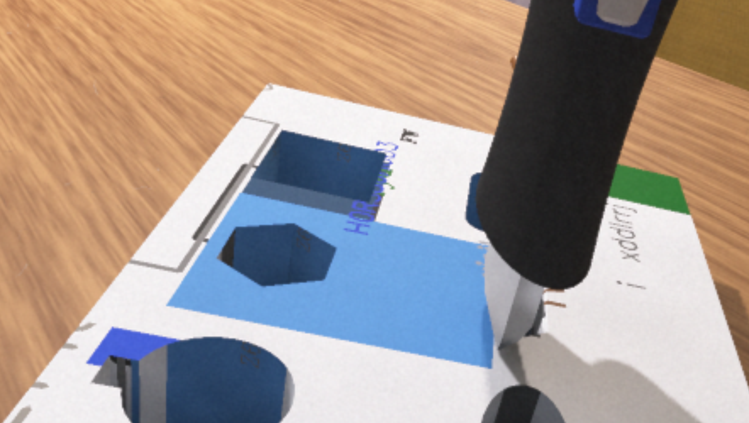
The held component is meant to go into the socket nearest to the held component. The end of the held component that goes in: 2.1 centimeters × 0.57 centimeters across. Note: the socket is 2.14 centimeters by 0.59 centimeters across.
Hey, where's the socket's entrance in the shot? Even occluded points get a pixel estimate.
(527, 304)
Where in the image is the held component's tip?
(502, 321)
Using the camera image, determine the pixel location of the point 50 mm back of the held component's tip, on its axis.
(584, 42)
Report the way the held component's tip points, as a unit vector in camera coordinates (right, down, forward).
[-0.24, 0.81, 0.54]
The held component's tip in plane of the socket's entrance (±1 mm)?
Yes
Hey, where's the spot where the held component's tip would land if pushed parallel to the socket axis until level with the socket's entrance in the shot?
(501, 325)
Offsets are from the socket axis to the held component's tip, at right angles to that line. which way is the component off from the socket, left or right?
left
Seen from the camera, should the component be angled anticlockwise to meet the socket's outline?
No
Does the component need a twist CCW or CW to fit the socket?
It needs an 11° twist CW.
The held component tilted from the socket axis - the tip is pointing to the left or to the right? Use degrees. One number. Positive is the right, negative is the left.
0
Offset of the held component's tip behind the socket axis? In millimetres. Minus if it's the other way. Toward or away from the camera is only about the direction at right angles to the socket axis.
-8.3
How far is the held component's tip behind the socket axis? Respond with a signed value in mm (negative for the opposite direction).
-8.3
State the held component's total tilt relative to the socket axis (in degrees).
1°
